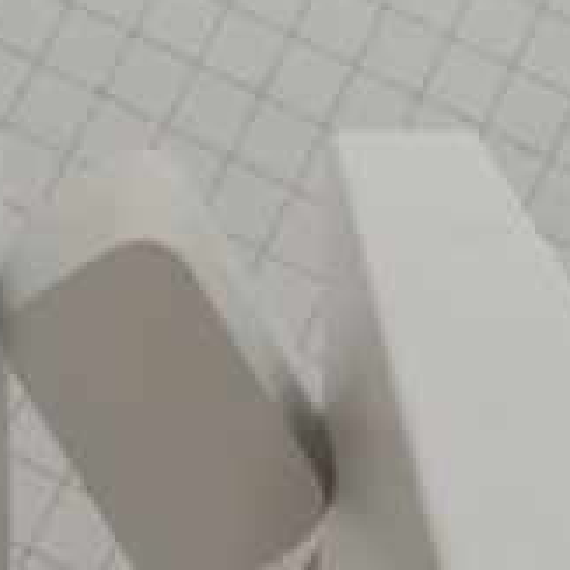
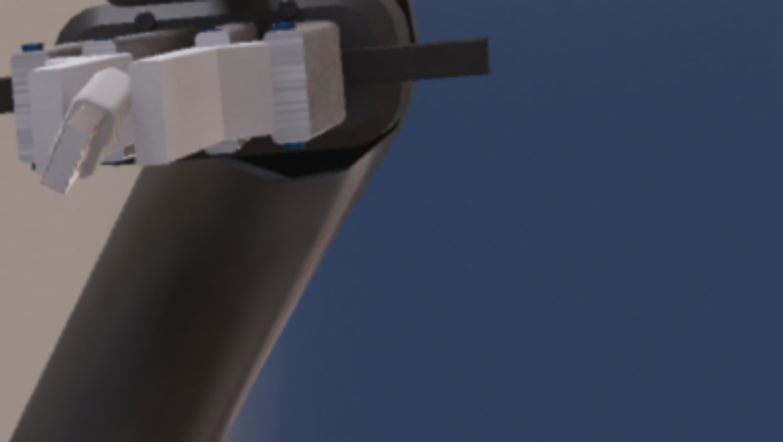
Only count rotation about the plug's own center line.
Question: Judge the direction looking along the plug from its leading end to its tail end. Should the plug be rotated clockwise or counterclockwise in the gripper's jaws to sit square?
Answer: counterclockwise
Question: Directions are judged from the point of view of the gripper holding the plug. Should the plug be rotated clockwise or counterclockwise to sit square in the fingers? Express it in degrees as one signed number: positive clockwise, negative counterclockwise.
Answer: 31
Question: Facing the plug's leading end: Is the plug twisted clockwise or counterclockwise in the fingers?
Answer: clockwise
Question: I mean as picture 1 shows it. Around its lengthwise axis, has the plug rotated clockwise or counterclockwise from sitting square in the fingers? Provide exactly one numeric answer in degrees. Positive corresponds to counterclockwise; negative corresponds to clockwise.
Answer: 31
